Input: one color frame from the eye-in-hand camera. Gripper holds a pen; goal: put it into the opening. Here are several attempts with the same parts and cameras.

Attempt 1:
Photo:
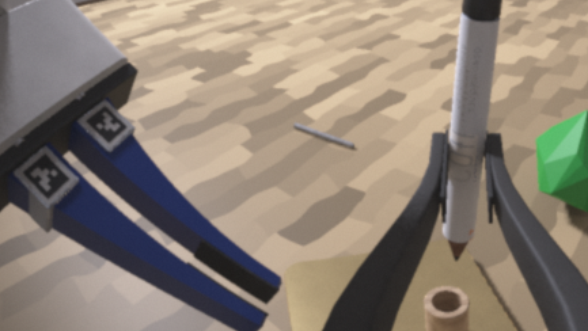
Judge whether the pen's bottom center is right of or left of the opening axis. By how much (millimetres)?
Right, 4 mm
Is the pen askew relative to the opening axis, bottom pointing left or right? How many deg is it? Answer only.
Left, 3.2°
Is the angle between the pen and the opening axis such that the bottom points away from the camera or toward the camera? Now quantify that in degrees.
Toward, 0.2°

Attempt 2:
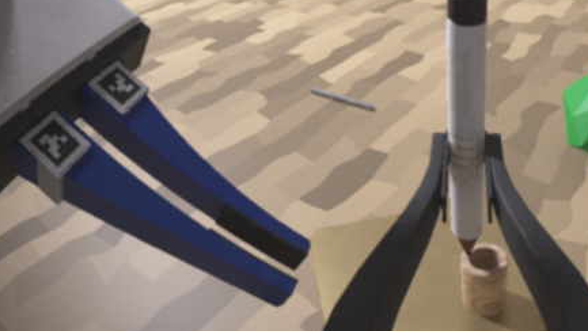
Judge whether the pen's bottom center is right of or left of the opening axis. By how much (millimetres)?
Left, 6 mm
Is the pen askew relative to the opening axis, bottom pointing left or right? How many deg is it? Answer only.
0.0°
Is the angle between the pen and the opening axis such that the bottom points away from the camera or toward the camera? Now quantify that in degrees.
0.0°

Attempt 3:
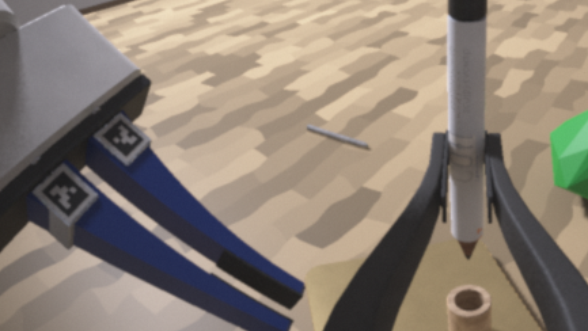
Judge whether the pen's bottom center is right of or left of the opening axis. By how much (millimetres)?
0 mm
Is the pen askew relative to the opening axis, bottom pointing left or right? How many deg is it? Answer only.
0.0°
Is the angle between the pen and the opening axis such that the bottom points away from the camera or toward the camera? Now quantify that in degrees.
0.0°

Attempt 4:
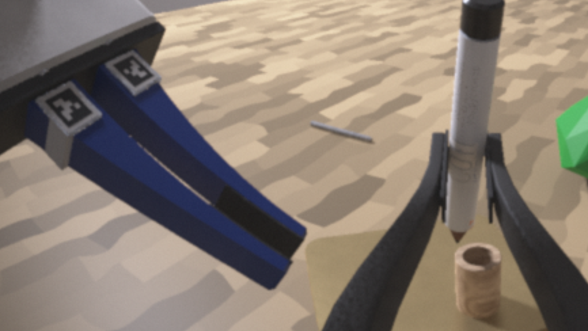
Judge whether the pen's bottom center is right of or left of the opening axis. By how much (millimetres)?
Left, 8 mm
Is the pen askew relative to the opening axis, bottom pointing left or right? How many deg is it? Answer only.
Left, 4.3°
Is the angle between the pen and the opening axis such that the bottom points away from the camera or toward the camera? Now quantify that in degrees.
Away, 16.2°

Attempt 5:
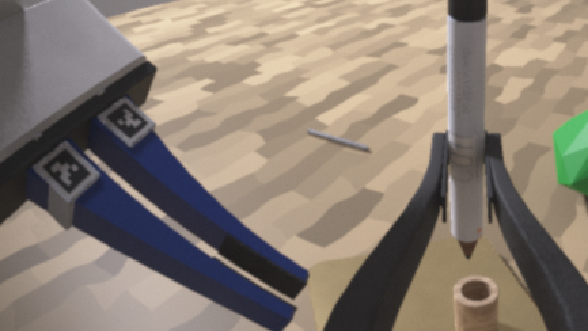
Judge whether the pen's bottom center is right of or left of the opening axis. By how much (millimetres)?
Left, 3 mm
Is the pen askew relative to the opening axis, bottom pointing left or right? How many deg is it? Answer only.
Right, 0.1°
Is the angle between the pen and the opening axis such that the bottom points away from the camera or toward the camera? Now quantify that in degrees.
Away, 2.6°
